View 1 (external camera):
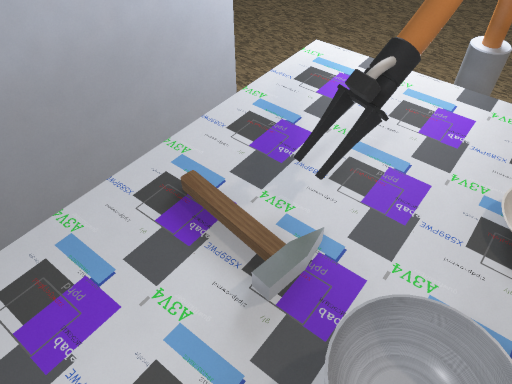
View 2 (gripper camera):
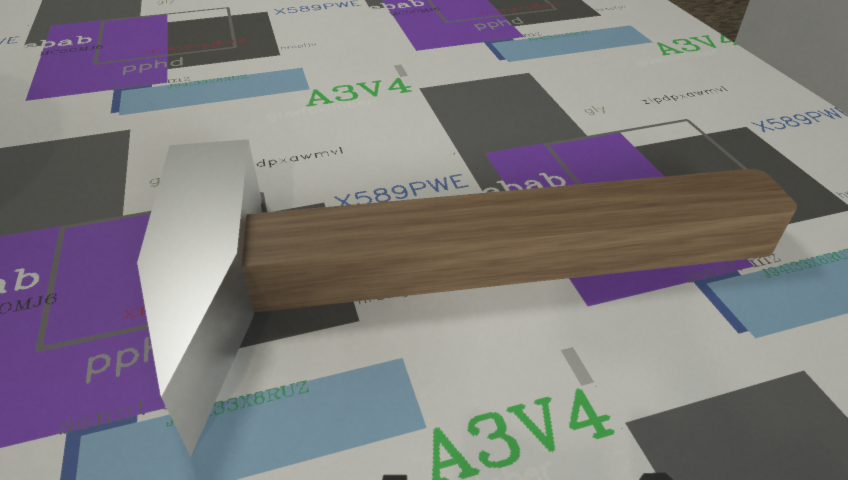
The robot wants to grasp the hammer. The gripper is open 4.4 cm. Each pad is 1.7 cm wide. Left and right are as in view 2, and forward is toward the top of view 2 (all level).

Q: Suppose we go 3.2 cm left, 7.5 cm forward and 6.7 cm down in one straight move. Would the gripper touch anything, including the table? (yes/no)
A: yes
